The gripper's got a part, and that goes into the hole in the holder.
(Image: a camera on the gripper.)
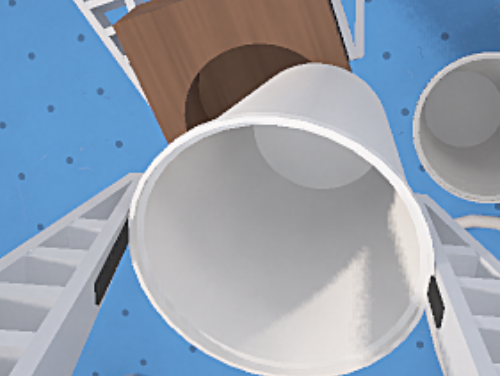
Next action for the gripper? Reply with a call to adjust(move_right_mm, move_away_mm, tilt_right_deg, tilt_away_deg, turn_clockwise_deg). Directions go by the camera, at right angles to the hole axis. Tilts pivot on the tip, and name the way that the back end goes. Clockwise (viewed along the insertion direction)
adjust(-17.2, 0.1, 9, 0, 0)
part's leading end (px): [318, 129]
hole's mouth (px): [261, 117]
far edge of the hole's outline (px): [259, 185]
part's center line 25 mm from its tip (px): [305, 168]
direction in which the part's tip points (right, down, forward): [0.16, -0.35, 0.92]
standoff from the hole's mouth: 6.0 mm
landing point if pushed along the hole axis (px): [317, 121]
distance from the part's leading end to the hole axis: 17.2 mm
